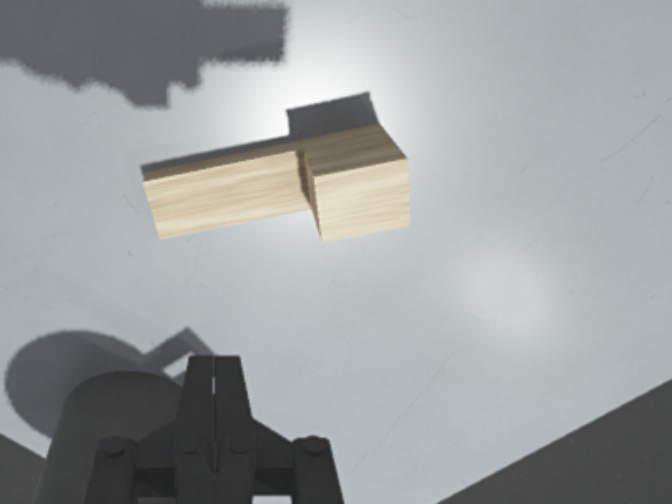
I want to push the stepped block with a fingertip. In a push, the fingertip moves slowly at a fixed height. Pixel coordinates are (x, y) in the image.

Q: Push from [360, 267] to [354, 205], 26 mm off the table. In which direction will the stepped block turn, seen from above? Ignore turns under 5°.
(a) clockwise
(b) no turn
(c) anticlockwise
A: c
